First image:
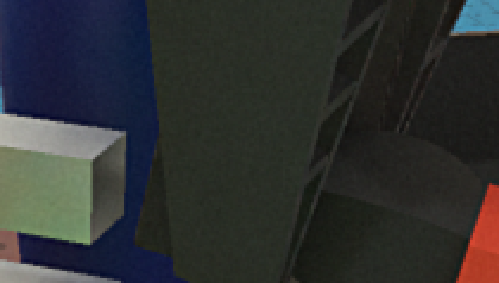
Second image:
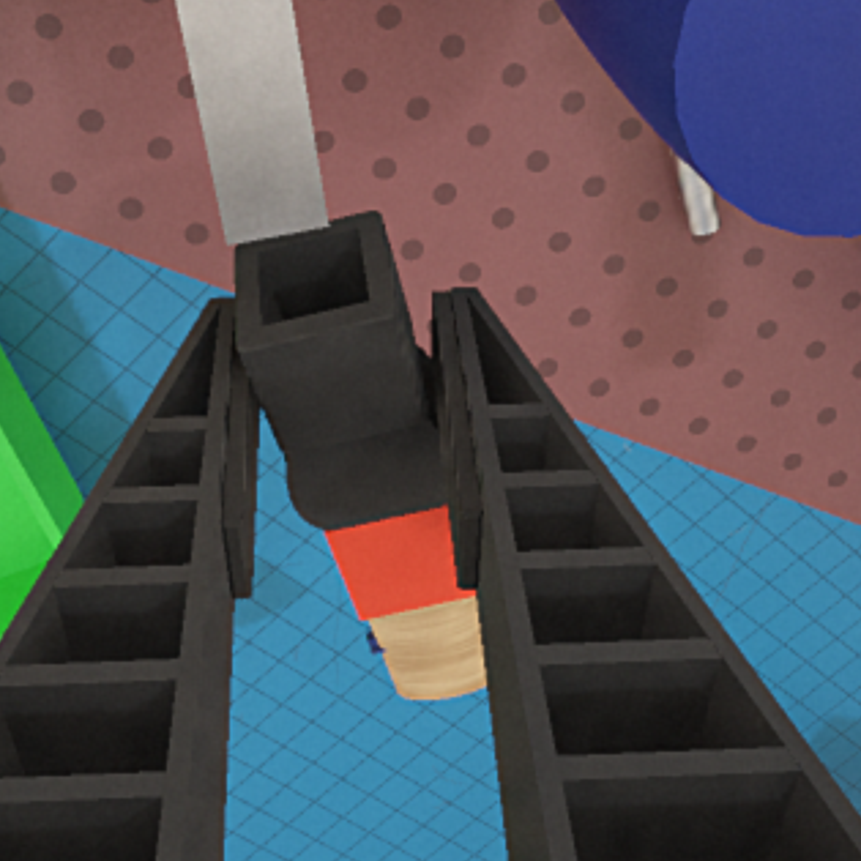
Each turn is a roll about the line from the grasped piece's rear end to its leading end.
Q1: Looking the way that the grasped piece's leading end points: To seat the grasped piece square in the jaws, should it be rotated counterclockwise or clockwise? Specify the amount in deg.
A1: counterclockwise, 4°
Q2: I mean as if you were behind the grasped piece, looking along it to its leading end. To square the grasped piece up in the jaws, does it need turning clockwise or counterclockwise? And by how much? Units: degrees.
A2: counterclockwise, 4°
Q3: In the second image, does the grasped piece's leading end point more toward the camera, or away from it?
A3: toward
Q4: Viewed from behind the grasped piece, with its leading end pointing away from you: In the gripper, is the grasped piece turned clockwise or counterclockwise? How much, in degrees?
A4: clockwise, 4°
